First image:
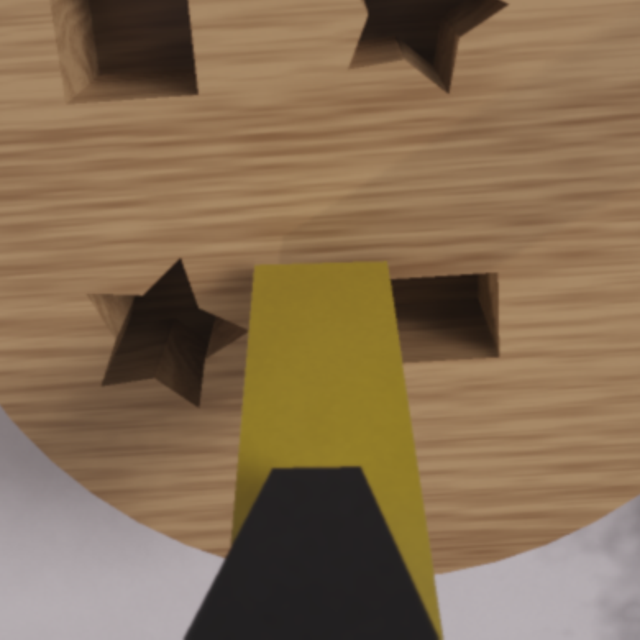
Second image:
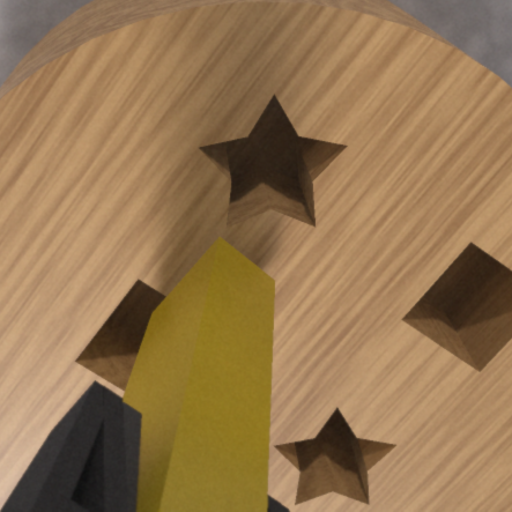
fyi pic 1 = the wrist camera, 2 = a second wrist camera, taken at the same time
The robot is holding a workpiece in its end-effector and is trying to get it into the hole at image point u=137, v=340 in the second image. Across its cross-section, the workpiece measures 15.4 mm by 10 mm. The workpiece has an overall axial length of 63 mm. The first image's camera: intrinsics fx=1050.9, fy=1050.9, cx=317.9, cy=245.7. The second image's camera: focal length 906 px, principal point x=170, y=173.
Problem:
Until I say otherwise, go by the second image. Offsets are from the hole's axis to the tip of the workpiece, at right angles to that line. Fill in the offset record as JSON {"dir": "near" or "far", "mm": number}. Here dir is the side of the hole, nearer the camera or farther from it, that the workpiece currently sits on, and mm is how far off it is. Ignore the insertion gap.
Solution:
{"dir": "near", "mm": 8}
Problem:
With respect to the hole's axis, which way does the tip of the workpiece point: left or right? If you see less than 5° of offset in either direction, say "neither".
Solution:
Right
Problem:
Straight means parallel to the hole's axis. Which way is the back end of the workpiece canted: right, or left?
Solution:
It's canted left.
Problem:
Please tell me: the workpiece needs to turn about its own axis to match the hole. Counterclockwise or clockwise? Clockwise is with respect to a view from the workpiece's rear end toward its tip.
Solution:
Counterclockwise
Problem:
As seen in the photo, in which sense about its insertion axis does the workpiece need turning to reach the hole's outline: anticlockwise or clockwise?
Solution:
anticlockwise
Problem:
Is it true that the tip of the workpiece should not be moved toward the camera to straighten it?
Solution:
No
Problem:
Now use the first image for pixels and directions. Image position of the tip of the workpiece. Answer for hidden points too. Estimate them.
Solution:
x=321, y=295
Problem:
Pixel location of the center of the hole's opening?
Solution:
x=430, y=319
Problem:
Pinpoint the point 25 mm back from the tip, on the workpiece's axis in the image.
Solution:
x=325, y=423
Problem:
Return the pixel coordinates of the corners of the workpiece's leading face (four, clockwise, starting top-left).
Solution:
x=264, y=268, x=377, y=265, x=377, y=322, x=267, y=325
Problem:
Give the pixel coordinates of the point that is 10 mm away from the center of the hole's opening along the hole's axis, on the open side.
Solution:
x=438, y=355
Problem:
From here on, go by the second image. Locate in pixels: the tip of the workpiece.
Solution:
x=213, y=294
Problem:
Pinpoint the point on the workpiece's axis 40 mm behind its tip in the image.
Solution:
x=182, y=449
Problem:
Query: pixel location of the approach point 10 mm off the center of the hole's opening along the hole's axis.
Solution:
x=134, y=377
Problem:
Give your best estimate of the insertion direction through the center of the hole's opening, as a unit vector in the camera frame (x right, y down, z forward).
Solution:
[0.01, -0.33, 0.94]
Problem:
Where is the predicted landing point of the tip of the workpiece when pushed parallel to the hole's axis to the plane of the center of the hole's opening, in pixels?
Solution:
x=213, y=291
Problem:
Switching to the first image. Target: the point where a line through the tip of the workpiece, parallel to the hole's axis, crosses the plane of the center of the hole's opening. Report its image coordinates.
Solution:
x=321, y=293
